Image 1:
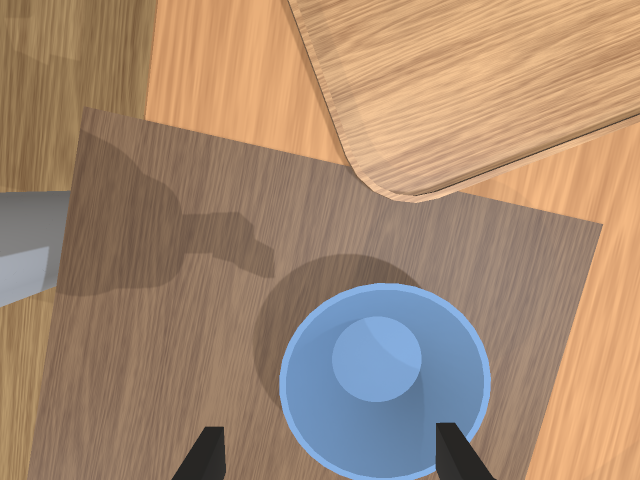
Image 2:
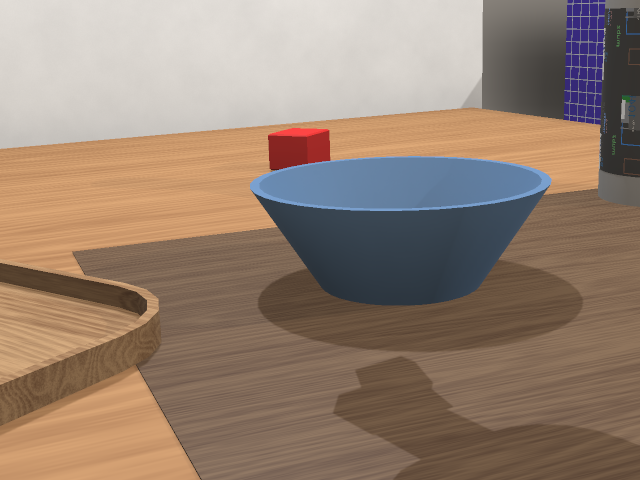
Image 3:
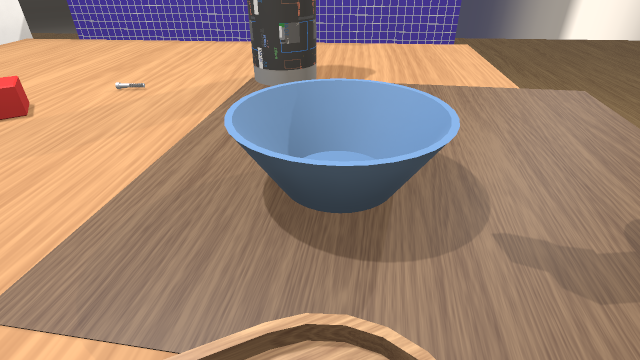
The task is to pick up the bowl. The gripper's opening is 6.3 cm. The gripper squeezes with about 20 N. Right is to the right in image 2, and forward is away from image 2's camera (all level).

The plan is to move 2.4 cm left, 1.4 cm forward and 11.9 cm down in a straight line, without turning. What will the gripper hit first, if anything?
The bowl
